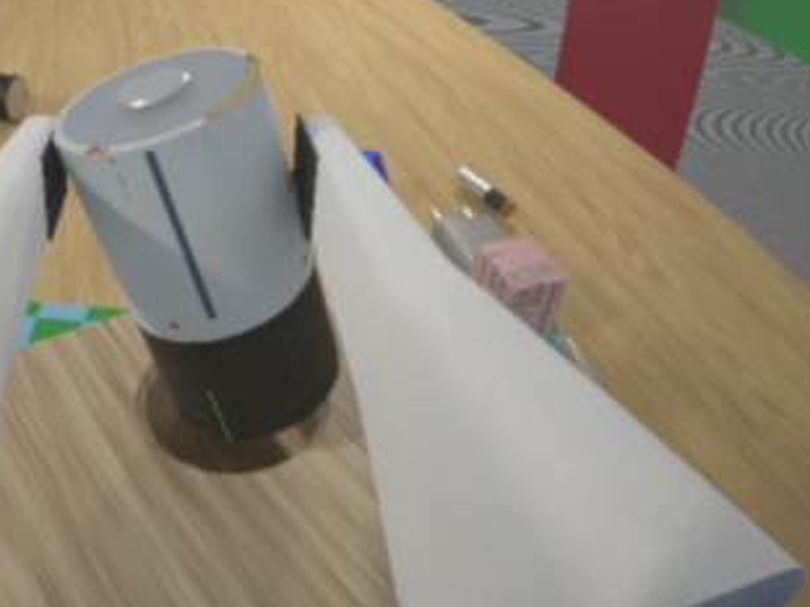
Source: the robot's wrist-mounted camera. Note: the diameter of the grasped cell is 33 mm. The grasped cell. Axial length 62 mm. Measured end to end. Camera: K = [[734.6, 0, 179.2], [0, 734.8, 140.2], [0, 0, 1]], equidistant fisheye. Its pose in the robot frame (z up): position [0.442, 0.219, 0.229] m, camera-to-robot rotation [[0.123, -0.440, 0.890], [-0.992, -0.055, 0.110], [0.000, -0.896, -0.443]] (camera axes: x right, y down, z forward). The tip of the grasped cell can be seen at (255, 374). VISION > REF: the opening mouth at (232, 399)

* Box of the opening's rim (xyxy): [144, 341, 320, 466]
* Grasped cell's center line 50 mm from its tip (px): (176, 155)
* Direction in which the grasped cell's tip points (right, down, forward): [0.30, 0.85, 0.42]
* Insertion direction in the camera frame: [0.00, 0.90, 0.44]
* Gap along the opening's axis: 10 mm
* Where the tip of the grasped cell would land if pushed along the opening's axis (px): (252, 410)

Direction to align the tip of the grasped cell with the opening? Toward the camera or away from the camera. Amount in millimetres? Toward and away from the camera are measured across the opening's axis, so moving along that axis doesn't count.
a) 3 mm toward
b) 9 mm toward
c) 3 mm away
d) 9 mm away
c

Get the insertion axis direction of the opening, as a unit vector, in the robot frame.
[0.00, 0.00, -1.00]

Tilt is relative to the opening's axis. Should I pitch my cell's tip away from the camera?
No.

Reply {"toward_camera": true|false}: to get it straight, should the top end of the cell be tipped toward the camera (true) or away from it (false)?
{"toward_camera": false}

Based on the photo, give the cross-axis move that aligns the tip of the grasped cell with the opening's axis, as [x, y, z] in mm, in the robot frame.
[2.6, 4.1, 0.0]

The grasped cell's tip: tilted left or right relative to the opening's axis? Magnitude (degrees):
Right, 17.5°

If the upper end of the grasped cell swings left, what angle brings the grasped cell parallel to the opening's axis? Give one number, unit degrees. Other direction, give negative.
-17.5

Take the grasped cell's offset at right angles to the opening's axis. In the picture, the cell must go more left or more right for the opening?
More left

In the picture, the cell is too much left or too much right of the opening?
Too much right
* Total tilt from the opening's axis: 17.7°
